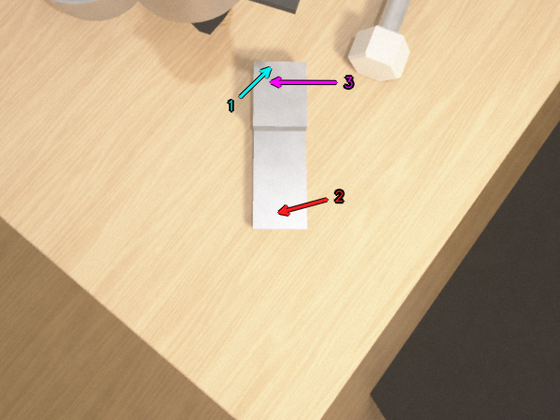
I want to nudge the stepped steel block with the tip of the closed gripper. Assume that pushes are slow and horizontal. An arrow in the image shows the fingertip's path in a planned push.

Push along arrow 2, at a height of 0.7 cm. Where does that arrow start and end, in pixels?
From [326, 199] to [279, 212]

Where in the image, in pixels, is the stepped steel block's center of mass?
[279, 132]

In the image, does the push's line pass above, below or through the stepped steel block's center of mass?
Below it

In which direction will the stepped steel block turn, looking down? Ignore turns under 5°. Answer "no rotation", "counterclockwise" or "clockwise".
clockwise
